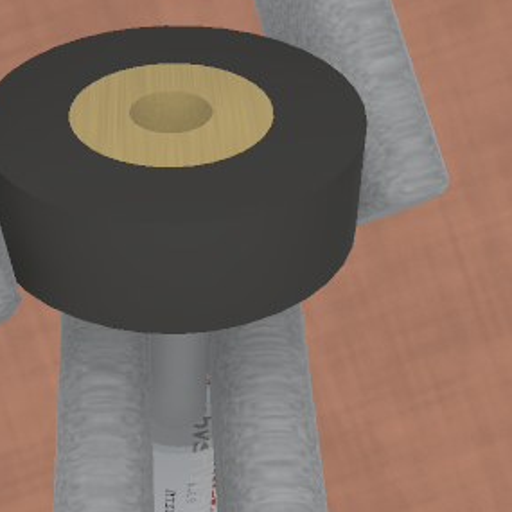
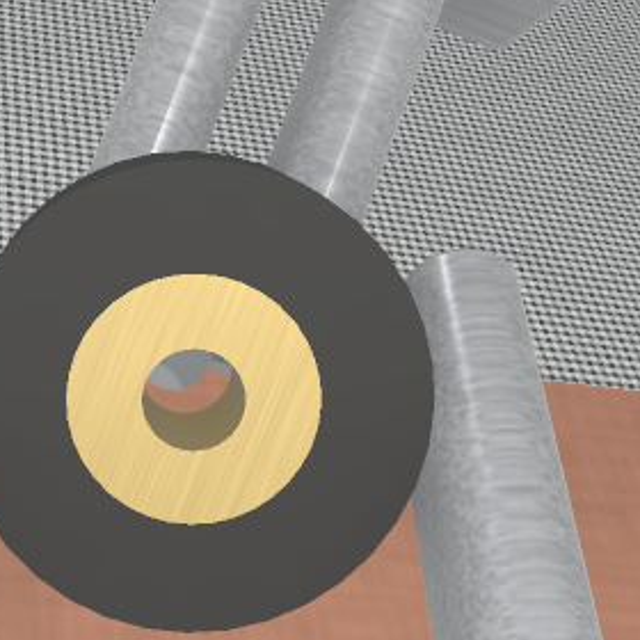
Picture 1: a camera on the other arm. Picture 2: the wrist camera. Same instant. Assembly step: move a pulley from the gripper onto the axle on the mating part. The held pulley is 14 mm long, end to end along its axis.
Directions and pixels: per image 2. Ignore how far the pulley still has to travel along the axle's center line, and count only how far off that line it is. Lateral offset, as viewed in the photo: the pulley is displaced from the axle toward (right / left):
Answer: Right
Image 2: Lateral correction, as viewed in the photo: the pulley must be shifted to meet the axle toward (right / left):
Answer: Left
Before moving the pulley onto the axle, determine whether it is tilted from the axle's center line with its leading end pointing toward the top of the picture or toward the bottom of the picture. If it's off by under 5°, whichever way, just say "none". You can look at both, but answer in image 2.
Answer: none
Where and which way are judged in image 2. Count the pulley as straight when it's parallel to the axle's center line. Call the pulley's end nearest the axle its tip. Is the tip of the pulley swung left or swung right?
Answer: It's swung left.
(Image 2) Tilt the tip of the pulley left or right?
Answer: Right
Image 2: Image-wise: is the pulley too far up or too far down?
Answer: Too far down
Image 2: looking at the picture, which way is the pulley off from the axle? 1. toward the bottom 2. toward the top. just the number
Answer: 1
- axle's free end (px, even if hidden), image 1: (182, 247)
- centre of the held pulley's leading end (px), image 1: (171, 220)
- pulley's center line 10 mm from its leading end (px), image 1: (171, 142)
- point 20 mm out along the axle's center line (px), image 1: (188, 88)
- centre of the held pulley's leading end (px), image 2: (185, 366)
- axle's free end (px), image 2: (173, 351)
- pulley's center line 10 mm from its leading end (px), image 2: (191, 390)
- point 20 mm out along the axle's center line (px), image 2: (176, 396)
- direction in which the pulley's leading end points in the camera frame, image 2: [0.00, -0.11, 0.99]
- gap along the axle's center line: 3.5 mm
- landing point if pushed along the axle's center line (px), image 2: (184, 359)
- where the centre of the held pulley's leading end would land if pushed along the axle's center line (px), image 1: (171, 245)
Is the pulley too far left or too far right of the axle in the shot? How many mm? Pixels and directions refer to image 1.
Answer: Left, 1.3 mm
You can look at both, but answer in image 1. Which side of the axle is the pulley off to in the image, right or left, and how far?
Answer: Left, 1.3 mm
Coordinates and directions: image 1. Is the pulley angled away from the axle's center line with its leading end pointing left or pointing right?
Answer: right
